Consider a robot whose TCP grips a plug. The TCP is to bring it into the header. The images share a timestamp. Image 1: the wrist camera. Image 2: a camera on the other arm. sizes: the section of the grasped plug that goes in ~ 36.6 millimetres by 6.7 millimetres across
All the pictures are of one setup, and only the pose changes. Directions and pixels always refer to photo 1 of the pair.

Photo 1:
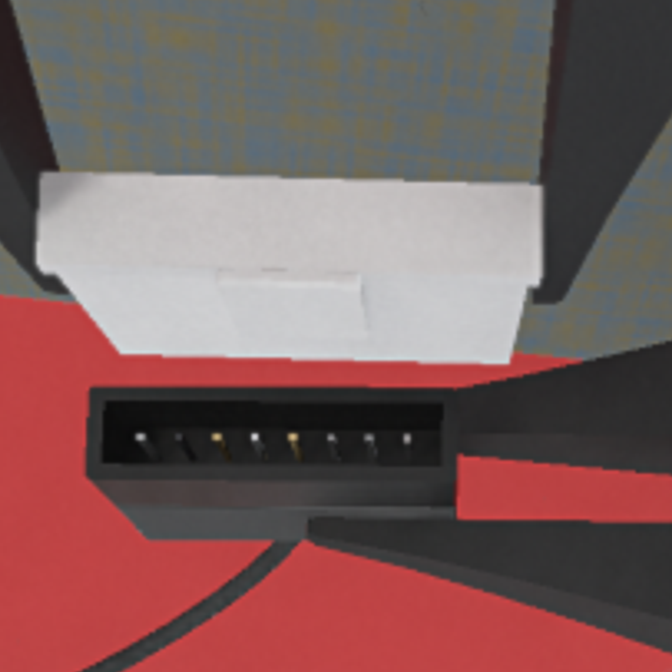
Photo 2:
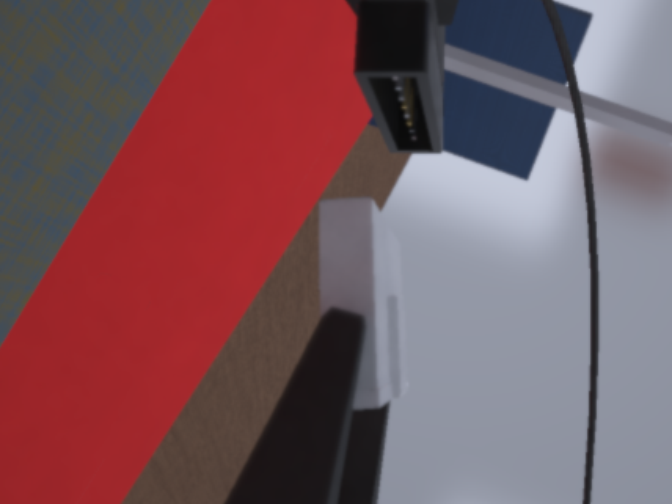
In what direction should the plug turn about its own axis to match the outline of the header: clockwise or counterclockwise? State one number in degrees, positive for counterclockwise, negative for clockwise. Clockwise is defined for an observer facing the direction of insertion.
1
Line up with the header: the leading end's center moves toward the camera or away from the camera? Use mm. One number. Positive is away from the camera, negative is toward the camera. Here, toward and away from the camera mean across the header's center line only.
-2.3
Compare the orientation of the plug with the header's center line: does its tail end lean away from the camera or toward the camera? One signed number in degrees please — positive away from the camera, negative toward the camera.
-5
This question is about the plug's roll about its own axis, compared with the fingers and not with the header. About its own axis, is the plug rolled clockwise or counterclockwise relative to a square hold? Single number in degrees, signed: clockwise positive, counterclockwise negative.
0

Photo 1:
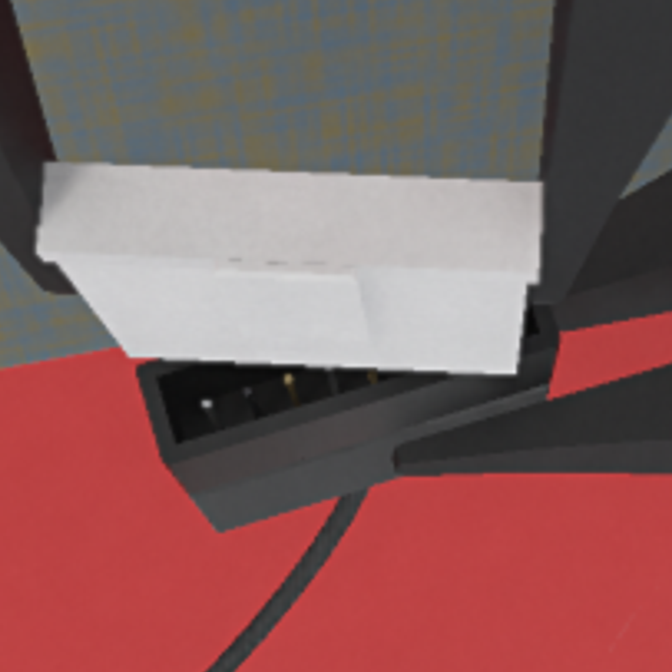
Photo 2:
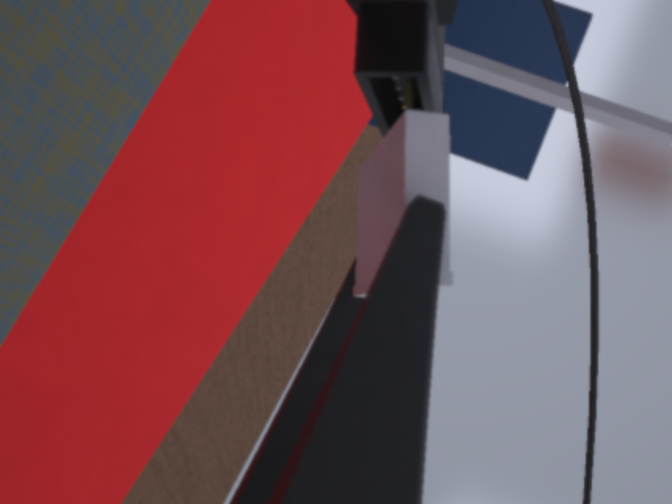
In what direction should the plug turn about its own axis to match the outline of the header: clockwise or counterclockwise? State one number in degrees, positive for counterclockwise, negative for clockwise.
21
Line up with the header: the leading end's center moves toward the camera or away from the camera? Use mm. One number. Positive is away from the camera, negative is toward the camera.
-1.2
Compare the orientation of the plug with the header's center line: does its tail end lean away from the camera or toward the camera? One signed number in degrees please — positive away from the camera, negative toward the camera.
-1
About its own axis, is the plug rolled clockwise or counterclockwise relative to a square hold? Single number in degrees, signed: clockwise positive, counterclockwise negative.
2
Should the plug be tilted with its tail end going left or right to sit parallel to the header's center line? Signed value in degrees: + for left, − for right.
-1

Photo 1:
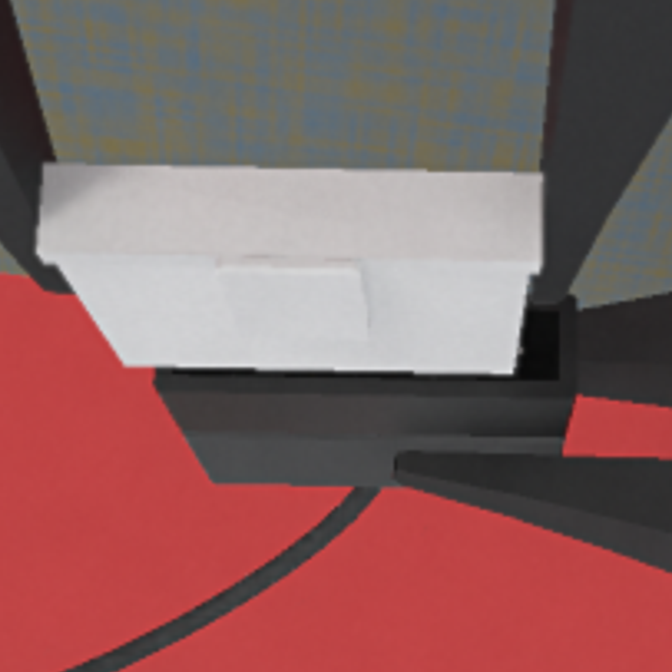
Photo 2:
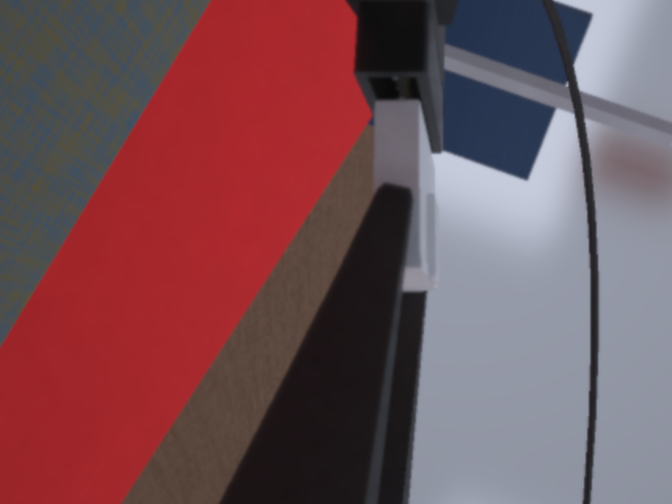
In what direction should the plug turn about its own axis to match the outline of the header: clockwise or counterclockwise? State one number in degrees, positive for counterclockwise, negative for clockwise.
0
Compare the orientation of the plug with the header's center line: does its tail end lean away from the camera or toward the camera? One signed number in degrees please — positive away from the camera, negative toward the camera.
-2
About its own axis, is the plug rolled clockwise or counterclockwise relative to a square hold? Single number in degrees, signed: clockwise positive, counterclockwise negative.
0
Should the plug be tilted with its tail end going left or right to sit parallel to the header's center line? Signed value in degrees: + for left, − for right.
0

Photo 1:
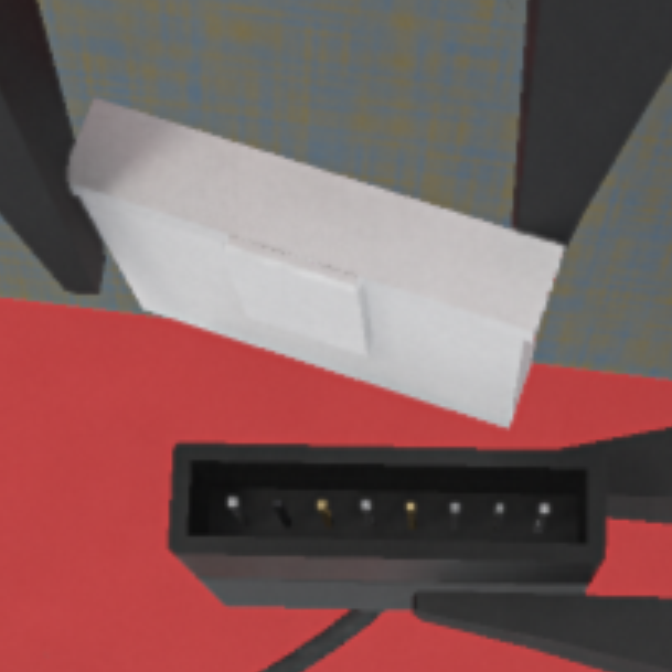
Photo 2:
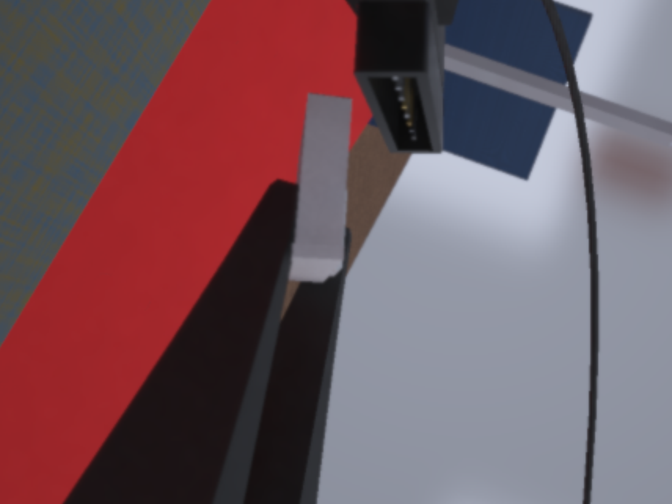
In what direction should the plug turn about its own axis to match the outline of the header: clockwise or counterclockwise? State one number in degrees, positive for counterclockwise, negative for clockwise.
18
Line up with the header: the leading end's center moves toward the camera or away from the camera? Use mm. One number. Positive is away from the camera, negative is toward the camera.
-16.7
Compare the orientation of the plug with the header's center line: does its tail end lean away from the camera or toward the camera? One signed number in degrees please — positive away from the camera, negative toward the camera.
0
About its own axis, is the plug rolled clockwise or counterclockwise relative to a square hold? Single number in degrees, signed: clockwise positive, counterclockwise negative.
18
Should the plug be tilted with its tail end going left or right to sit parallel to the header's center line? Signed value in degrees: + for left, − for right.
0
